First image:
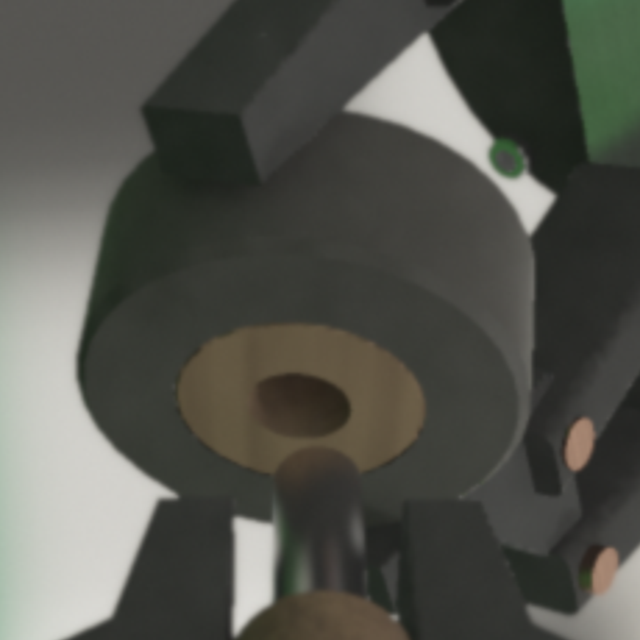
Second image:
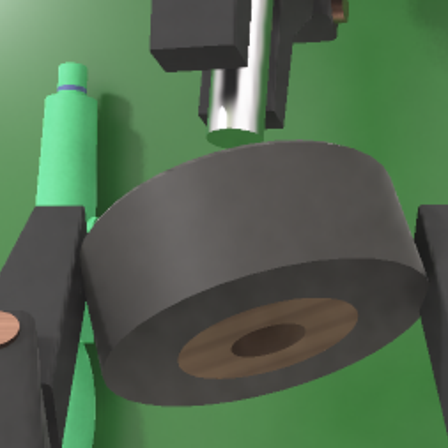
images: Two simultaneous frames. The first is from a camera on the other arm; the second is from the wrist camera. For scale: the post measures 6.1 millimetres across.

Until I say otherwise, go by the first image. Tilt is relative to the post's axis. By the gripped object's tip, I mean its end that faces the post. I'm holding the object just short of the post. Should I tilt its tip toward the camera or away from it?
Toward the camera.
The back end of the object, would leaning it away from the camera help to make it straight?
Yes
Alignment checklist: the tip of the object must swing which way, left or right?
right
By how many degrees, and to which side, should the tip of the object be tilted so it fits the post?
6° to the right
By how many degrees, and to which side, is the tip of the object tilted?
6° to the left
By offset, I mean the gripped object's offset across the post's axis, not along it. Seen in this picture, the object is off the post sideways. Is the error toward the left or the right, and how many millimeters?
Toward the left, 1.2 mm
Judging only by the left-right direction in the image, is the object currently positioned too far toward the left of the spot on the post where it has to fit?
Yes
